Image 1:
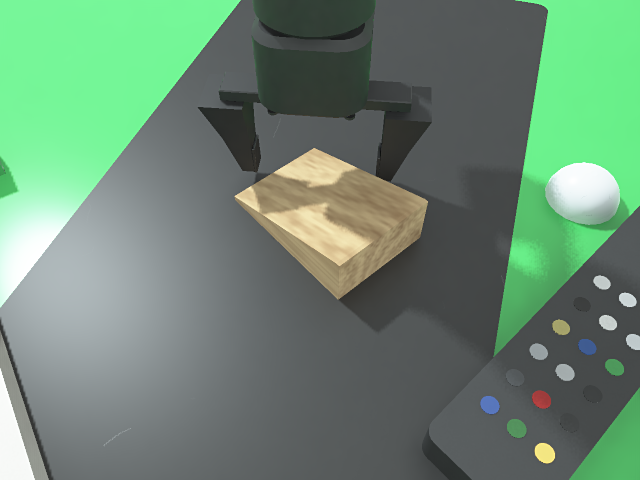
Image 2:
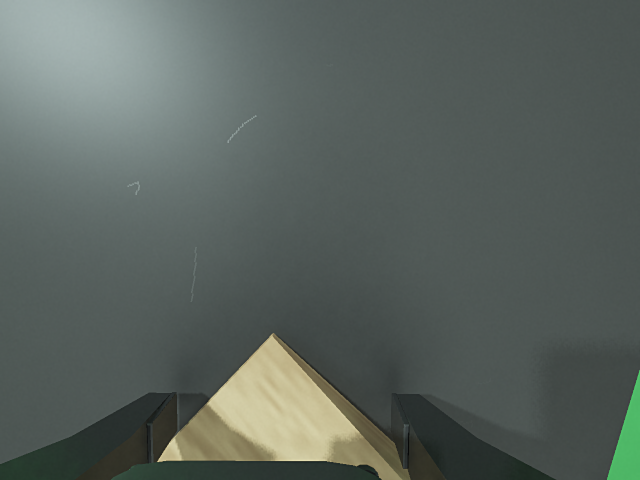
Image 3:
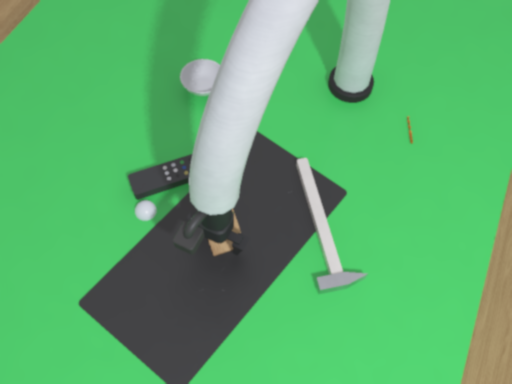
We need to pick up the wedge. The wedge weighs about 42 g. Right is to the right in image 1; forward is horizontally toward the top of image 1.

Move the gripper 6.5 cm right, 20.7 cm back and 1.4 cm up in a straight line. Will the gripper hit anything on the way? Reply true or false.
true
